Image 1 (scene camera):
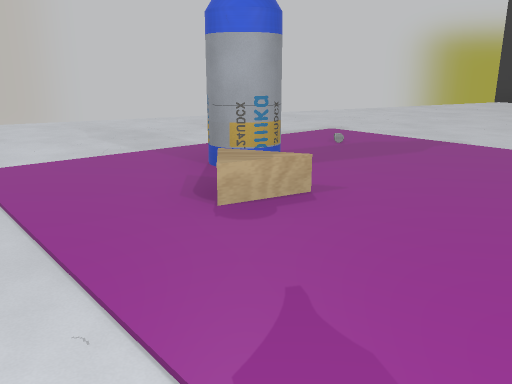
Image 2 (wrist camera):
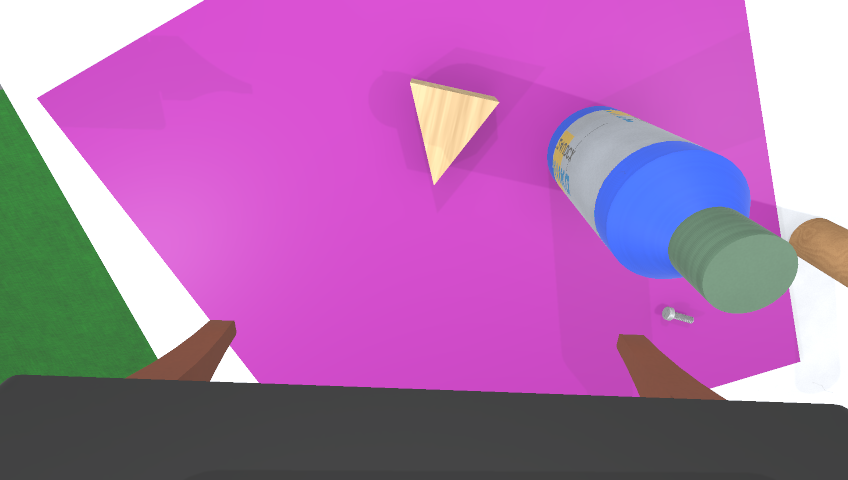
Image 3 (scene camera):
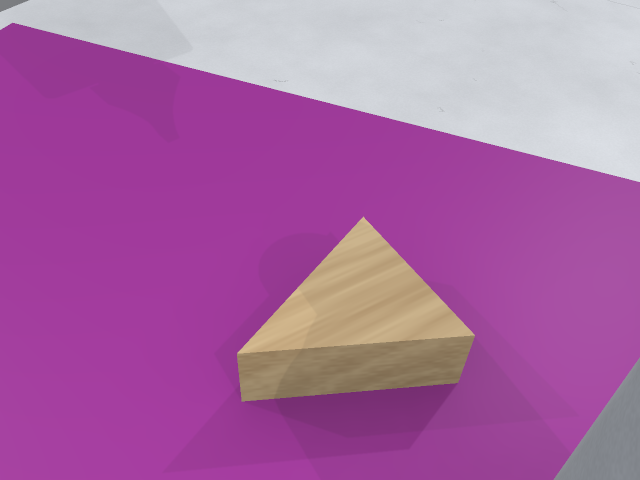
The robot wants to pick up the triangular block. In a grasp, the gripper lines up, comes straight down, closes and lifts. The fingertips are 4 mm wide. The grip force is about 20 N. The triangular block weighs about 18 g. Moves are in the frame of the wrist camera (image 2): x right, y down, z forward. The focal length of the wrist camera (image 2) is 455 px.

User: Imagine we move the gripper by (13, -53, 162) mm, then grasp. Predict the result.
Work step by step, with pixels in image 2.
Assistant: Open fingertips: (366, 189) and (524, 194)
Their height above the table: 18 mm
Way in: clear.
Between the pads: nothing. They close 3 mm to the side of it.
Answer: The fingers miss it, and close on air.

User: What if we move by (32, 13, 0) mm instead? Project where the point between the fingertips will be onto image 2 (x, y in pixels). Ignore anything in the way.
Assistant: (555, 382)

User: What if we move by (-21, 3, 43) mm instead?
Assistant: (364, 316)

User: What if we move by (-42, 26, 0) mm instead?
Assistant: (258, 435)
